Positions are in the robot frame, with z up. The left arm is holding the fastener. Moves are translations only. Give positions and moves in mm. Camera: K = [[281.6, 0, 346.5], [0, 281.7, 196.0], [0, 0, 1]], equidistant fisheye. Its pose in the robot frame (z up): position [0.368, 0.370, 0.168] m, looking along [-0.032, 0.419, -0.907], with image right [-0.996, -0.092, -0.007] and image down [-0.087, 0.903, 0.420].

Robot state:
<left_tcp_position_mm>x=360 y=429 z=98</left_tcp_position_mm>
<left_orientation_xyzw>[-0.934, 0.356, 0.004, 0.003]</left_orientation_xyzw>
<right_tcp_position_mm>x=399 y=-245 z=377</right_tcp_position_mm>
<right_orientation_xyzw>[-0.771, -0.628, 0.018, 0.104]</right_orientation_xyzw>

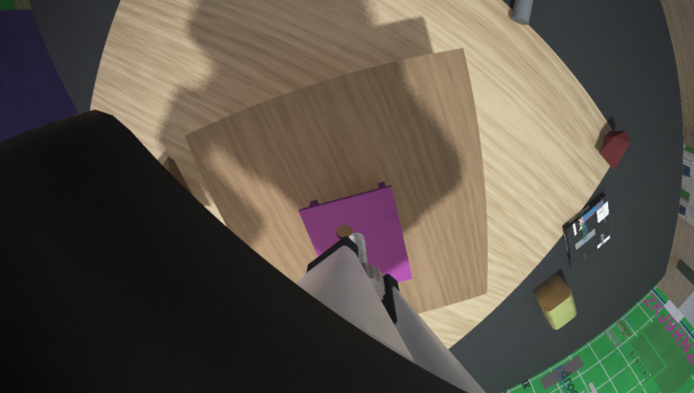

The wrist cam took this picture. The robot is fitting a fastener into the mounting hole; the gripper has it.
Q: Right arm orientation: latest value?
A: [-0.771, -0.628, 0.018, 0.104]
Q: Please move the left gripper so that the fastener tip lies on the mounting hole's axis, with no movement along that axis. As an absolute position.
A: x=364 y=435 z=98
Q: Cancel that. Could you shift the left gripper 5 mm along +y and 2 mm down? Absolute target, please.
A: x=360 y=434 z=96
